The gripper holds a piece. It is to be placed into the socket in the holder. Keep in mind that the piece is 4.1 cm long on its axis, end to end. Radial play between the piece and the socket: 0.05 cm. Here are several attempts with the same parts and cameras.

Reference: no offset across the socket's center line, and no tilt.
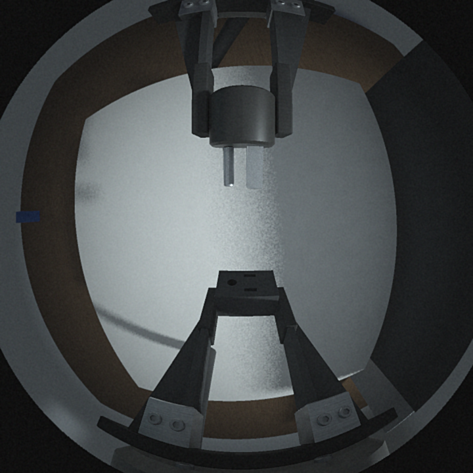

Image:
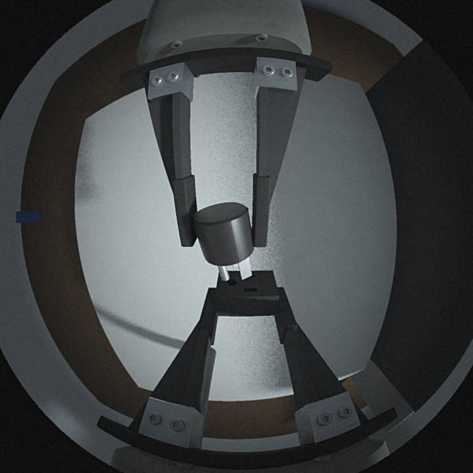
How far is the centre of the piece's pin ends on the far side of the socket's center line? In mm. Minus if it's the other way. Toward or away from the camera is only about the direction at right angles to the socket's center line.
+3.0

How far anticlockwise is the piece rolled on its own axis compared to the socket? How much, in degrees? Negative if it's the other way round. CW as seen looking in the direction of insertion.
+26
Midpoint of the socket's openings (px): (241, 282)
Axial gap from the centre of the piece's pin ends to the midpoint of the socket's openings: 3.5 mm
